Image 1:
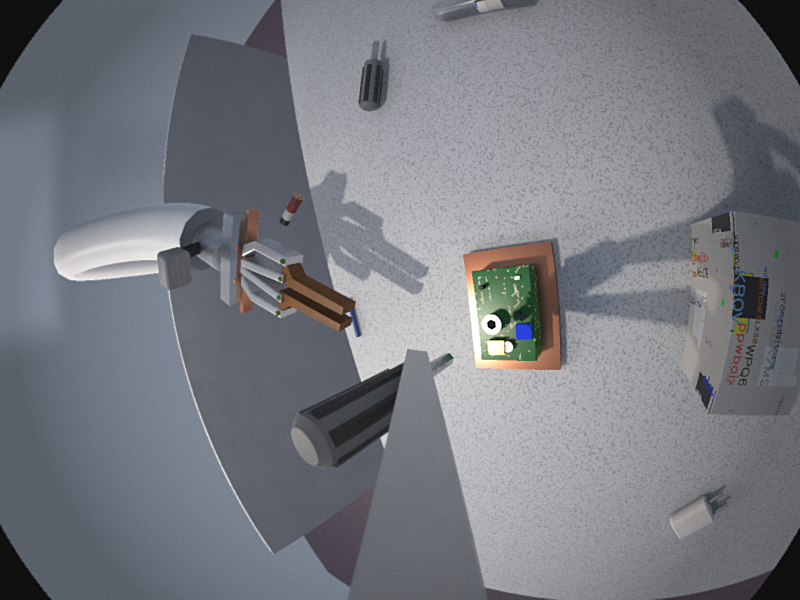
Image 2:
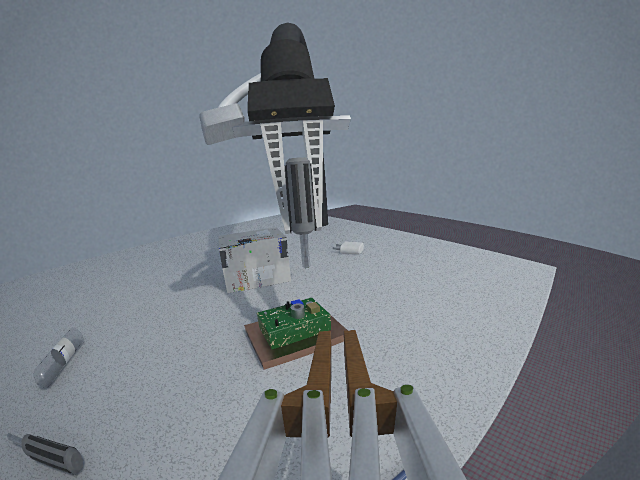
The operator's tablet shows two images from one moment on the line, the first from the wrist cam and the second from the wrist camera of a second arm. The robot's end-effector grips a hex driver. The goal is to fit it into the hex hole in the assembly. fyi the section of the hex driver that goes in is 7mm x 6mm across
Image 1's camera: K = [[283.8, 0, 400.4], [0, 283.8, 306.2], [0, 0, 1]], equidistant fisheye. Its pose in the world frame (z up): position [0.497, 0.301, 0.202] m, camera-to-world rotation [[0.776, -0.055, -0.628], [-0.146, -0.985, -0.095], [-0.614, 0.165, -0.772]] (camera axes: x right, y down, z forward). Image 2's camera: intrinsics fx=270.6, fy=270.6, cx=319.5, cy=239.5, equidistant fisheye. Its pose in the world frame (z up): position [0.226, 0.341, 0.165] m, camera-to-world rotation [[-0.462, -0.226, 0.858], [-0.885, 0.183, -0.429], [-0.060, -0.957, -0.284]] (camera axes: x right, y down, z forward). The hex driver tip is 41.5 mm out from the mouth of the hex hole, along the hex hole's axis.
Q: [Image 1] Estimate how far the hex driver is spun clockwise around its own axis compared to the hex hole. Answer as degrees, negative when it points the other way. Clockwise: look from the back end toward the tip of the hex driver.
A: 19
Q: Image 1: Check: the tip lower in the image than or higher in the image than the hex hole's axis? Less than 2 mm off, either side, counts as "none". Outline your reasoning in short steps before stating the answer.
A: Tip at (448, 358), hex hole at (491, 324)
Gap along the axis ≈ 41.5 mm
Pushed straight in, it lands at (478, 338)
Its miss has a component of 15.6 px down in the image
Scale that way ≈ 1.51 px/mm
Offset = 15.6 / 1.51 = 10.3 mm
Answer: lower
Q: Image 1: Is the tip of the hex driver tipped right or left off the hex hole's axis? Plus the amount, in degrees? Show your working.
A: Tip at (448, 358)
50 mm back along its center line: (388, 397)
If it were straight, that would be at (386, 397)
The difference has a component of 2.4 px right
At about 2.11 px/mm, that's 2.4 / 2.11 = 1.1 mm
Its back end leans asin(1.1 / 50) = 1° that way, so its tip points left
Answer: left, 1 degree
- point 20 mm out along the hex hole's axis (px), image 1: (479, 332)
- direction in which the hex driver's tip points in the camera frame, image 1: [0.60, -0.16, 0.79]
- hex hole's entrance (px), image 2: (297, 306)
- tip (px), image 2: (306, 267)
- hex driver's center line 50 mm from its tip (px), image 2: (301, 208)
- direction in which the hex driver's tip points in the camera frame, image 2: [0.07, 0.96, 0.26]
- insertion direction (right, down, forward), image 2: [0.06, 0.96, 0.28]
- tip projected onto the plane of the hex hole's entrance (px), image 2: (310, 308)
